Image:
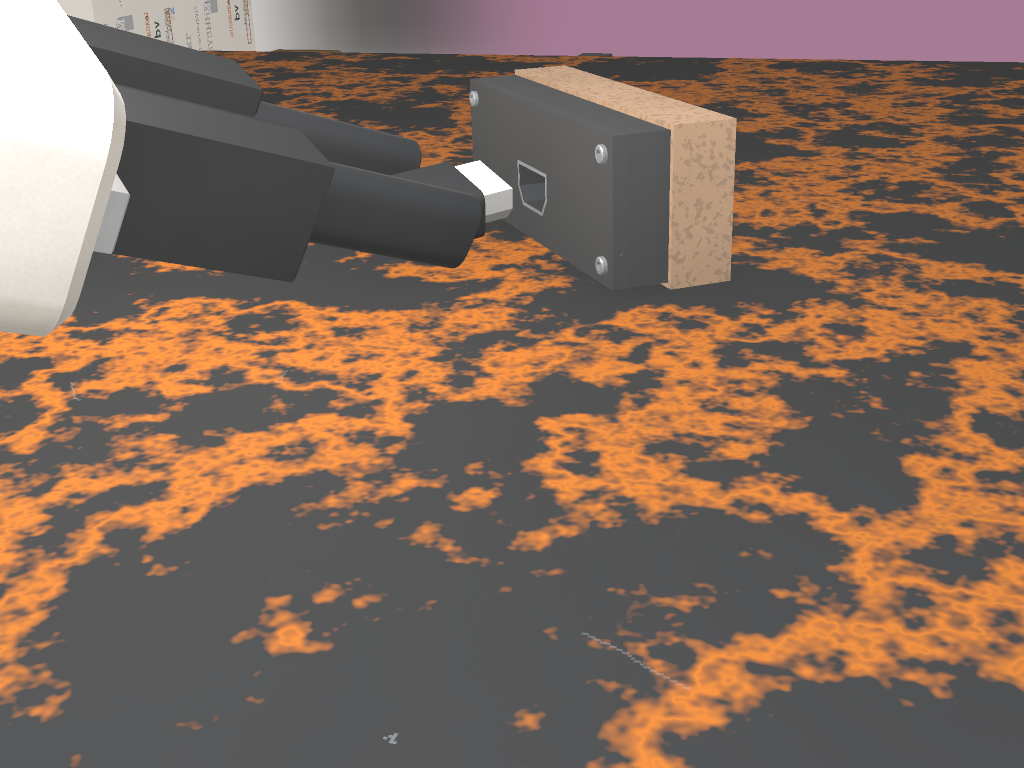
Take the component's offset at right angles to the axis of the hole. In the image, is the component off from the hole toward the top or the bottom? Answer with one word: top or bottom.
top
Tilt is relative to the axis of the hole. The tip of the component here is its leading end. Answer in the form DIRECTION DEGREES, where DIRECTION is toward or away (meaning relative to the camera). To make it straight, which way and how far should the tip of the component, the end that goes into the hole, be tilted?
toward 5
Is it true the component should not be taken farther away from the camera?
Yes
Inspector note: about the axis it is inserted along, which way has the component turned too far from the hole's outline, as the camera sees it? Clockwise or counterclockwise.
clockwise
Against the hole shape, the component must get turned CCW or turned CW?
CCW
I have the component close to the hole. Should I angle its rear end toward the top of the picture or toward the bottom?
Top
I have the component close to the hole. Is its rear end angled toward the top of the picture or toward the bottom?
Bottom
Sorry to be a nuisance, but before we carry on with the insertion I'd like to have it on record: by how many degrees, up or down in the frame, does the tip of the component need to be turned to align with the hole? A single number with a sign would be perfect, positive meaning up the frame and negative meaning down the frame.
-7°
